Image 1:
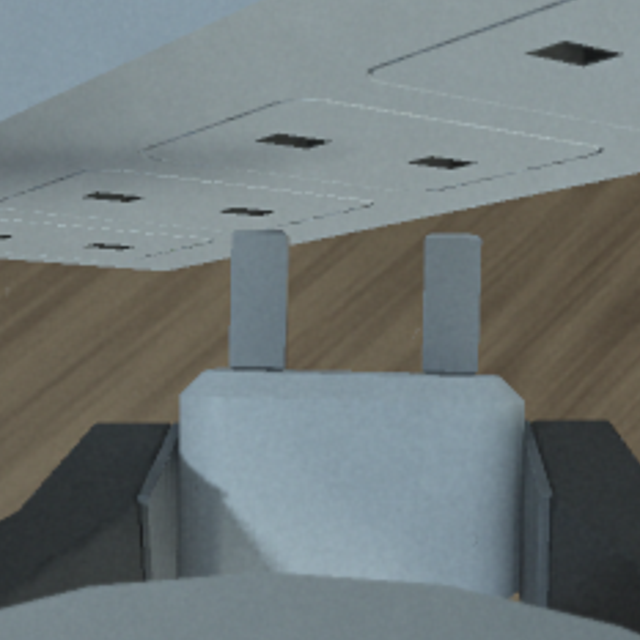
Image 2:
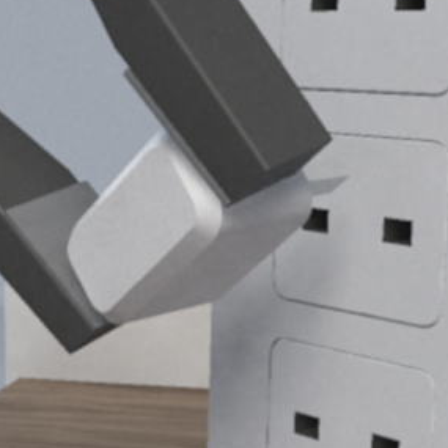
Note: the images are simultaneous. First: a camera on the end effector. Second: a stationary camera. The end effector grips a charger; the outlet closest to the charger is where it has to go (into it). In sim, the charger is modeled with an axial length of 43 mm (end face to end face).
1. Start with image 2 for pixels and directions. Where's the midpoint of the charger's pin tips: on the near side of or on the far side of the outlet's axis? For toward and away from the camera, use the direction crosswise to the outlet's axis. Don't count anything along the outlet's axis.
Far side
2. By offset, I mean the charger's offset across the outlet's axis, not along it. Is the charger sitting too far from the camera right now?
Yes
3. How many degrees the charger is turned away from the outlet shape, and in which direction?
37.6° counterclockwise
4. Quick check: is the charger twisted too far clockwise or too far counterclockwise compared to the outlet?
counterclockwise
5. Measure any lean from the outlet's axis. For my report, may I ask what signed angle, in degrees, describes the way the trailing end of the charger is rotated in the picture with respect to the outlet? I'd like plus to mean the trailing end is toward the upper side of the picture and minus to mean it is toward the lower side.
-4.8°
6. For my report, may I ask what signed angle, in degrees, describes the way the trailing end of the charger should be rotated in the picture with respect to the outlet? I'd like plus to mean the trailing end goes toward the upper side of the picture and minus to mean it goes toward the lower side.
+4.8°
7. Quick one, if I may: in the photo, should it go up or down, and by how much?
Down, 4.4 mm
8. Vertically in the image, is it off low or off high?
High
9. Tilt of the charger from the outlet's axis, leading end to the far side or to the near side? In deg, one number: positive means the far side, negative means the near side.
0.7
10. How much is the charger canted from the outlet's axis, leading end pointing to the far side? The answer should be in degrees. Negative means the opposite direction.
0.7
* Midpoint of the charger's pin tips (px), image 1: (357, 232)
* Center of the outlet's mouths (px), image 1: (370, 152)
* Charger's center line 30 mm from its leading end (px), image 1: (351, 492)
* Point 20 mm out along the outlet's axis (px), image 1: (371, 320)
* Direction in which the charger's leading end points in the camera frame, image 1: [0.02, -1.00, -0.06]
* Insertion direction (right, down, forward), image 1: [-0.01, -1.00, 0.02]
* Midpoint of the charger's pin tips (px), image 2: (303, 206)
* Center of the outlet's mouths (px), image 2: (355, 225)
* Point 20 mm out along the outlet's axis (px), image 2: (286, 229)
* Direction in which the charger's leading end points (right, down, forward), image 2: [0.55, -0.19, 0.81]
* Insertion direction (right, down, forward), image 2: [0.57, -0.11, 0.82]
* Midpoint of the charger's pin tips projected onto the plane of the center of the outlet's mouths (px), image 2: (338, 204)
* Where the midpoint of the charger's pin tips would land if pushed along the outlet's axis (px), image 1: (356, 142)
